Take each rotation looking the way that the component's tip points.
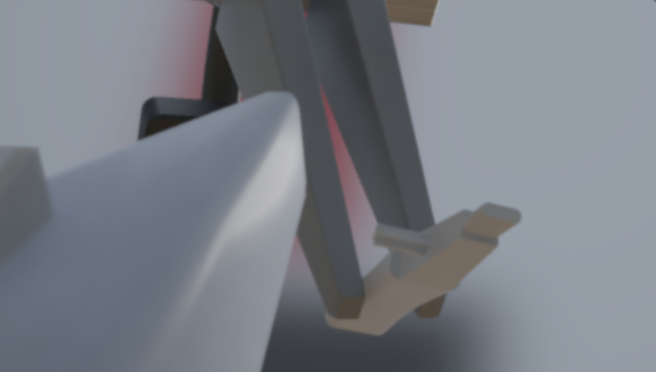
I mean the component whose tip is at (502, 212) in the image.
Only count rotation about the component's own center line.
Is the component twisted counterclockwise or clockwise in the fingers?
counterclockwise
